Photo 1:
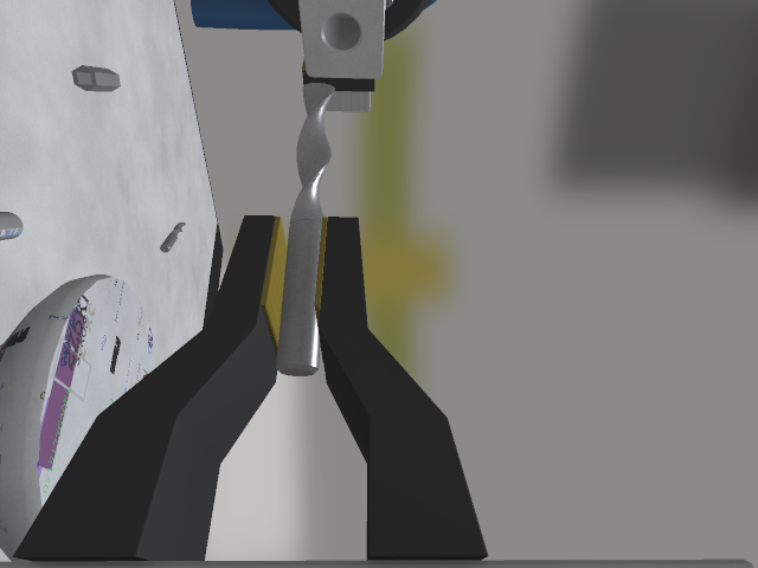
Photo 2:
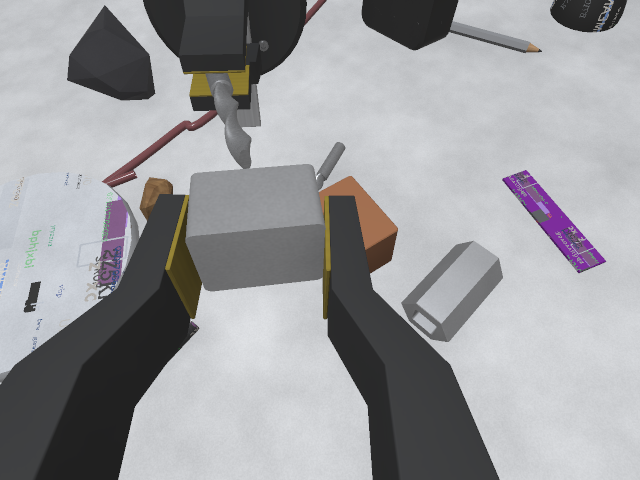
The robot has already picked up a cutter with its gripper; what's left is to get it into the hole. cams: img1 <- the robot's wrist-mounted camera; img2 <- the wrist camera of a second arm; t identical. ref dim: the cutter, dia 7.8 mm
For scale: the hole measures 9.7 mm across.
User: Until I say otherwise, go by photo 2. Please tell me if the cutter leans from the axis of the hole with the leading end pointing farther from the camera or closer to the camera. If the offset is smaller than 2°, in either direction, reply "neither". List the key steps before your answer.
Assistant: Leading end at [245, 160]
30 mm back along its center line: [226, 104]
If it were straight, that would be at [242, 101]
The difference has a component of 1.8 px farther from the camera
At about 2.63 px/mm, that's 1.8 / 2.63 = 0.7 mm
Its tail end leans asin(0.7 / 30) = 1° that way, so its leading end points closer to the camera
So: neither
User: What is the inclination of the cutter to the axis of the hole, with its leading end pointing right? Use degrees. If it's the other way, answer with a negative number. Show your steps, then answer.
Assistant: Leading end at [245, 160]
30 mm back along its center line: [226, 104]
If it were straight, that would be at [242, 101]
The difference has a component of 16.5 px left
At about 3.01 px/mm, that's 16.5 / 3.01 = 5.5 mm
Its tail end leans asin(5.5 / 30) = 11° that way, so its leading end points right
So: 11
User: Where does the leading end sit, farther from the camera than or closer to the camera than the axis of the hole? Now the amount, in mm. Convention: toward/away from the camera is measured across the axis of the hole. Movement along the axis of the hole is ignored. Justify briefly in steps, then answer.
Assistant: Photo 2: leading end at [245, 160], hole at [251, 200]
Photo 1: leading end at [319, 88], hole at [342, 34]
Let g be the gap along the axis, d the offset away from photo 2's camera, and s the offset to the right in photo 2
s ≈ -1.2 mm
In photo 2 it looks 11.9 mm out along the axis: 0.72 g - 0.69 d - 0.01 s = 11.9
In photo 1 it looks -4.5 mm across the axis (right is positive): -0.98 d - 0.19 s = -4.5
Solving: g = 21.1 mm, d = 4.8 mm
So: farther, 4.8 mm
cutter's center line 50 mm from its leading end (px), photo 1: [304, 279]
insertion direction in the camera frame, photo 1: [0.00, -0.84, 0.55]
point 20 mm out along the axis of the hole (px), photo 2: [249, 149]
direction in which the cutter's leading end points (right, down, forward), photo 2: [0.32, 0.75, -0.58]
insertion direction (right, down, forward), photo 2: [0.14, 0.78, -0.60]
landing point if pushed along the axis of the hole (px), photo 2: [247, 213]
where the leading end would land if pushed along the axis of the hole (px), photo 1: [324, 39]
